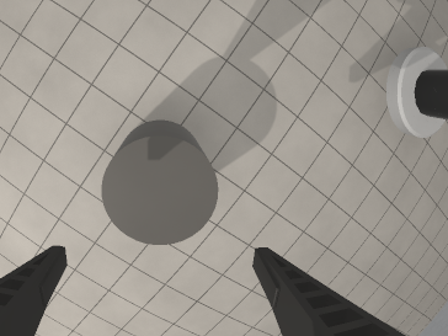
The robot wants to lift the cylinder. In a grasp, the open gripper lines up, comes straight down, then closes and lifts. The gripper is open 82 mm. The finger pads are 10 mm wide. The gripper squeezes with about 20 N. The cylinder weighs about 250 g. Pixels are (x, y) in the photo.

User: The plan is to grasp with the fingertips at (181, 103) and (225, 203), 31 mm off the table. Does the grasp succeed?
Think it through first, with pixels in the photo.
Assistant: Way in: clear.
The fingers overlap it by 46 mm from their tips.
They meet a corner or a slope.
That's too steep for friction to hold.
Answer: No
